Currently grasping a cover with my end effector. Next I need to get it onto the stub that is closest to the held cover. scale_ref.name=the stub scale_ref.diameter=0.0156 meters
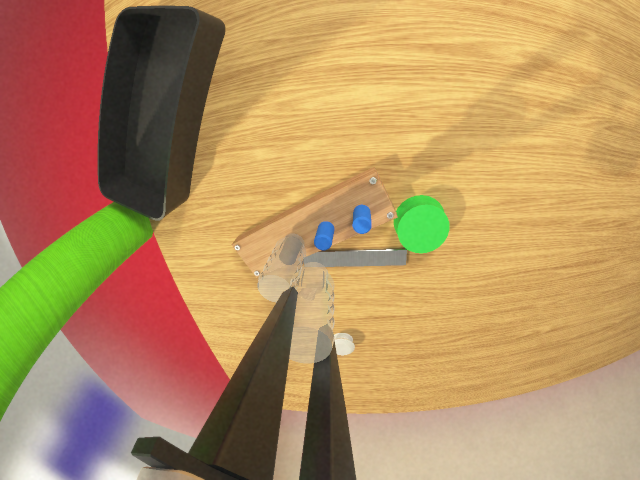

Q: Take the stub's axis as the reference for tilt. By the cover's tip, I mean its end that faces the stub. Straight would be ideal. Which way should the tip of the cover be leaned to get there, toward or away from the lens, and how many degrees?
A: Toward the lens, 6°

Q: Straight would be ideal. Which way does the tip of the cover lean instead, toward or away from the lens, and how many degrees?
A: Away from the lens, 6°

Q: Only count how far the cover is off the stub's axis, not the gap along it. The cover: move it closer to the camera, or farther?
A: Closer

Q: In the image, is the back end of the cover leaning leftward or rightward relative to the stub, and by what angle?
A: Rightward, 4°
